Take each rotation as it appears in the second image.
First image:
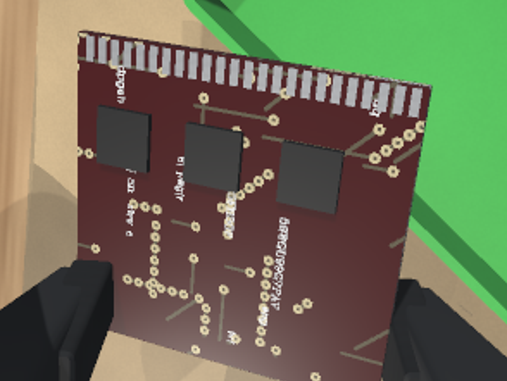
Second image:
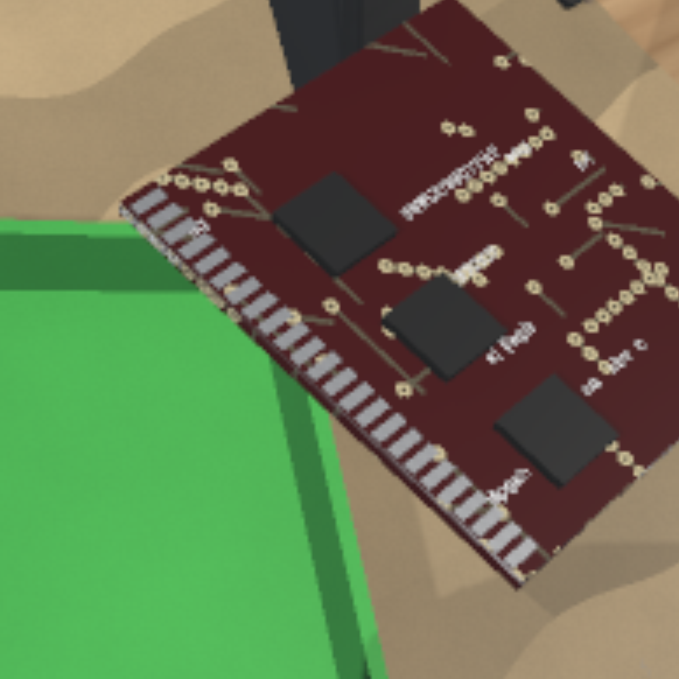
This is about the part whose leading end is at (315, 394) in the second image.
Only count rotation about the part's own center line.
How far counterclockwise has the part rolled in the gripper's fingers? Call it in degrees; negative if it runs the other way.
-20
